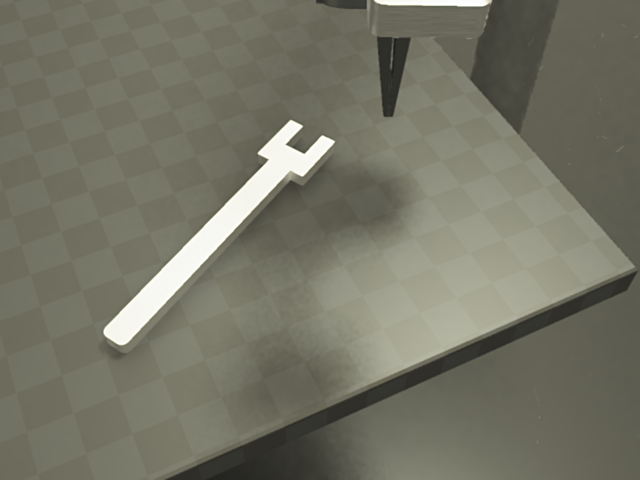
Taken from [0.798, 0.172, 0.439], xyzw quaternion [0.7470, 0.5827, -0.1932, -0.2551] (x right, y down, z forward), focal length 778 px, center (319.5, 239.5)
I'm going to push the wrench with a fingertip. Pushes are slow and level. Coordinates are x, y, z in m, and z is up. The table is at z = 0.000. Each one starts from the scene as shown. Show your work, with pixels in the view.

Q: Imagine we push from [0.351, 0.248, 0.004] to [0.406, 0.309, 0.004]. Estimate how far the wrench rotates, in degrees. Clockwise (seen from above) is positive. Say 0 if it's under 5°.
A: Center of mass: [232, 219]
Path: [269, 119] to [362, 155]
Looking along the push, its line passes 0.102 m left of the center of mass.
Pushing on the left turns it clockwise.
Answer: 19

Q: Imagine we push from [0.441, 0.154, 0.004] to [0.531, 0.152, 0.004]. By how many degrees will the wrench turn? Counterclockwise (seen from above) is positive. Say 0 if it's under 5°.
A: Center of mass: [232, 219]
Path: [166, 227] to [180, 334]
Looking along the push, its line passes 0.047 m right of the center of mass.
Pushing on the right turns it counterclockwise.
Answer: 16

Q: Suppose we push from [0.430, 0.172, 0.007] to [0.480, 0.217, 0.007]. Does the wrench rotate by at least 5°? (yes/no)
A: Center of mass: [232, 219]
Path: [188, 209] to [264, 251]
Looking along the push, its line passes 0.010 m right of the center of mass.
Pushing on the right turns it counterclockwise.
Answer: yes
